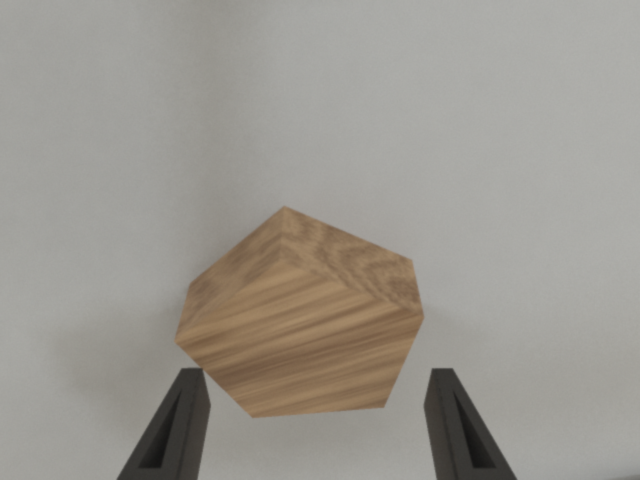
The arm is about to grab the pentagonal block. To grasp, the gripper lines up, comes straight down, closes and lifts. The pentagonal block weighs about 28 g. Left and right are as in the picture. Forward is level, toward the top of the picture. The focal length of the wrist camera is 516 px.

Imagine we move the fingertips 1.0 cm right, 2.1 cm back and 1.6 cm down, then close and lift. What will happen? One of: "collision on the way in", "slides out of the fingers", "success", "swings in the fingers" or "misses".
collision on the way in

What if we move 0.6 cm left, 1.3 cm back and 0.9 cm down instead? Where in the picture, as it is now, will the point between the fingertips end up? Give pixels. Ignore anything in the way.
[294, 387]

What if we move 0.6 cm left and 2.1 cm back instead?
[295, 434]

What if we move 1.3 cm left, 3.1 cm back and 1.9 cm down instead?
[275, 394]
